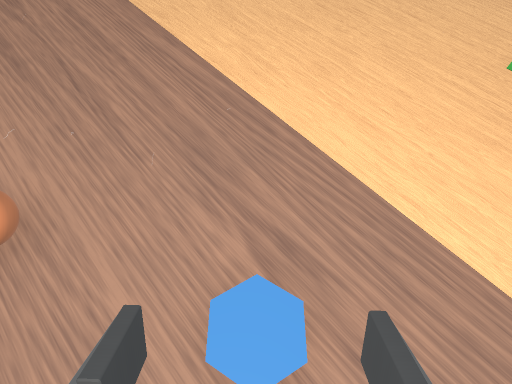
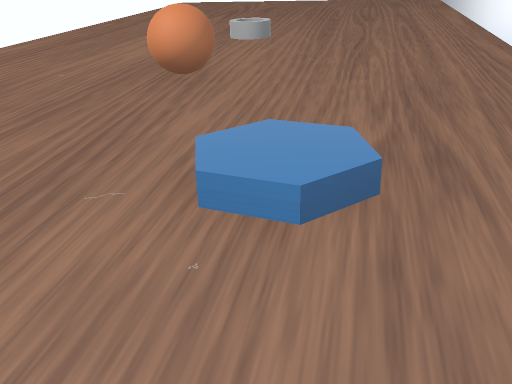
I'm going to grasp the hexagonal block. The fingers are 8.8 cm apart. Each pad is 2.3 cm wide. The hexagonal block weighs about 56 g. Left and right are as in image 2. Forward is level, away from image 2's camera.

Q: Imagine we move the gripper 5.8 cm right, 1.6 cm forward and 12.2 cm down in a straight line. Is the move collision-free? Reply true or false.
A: false
